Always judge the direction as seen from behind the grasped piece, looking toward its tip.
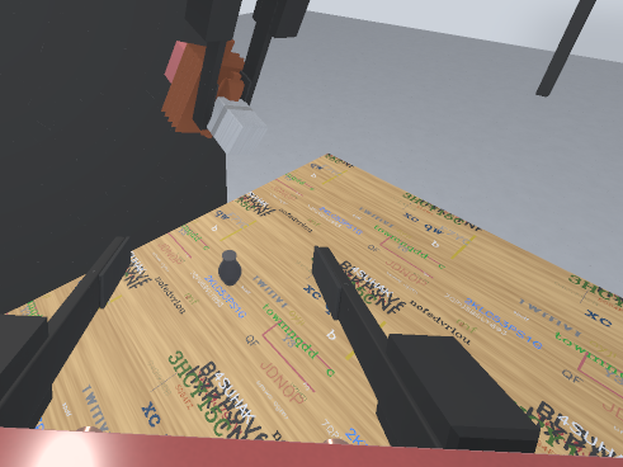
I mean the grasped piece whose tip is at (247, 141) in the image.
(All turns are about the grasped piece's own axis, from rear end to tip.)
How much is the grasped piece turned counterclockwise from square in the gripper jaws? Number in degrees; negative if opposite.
14
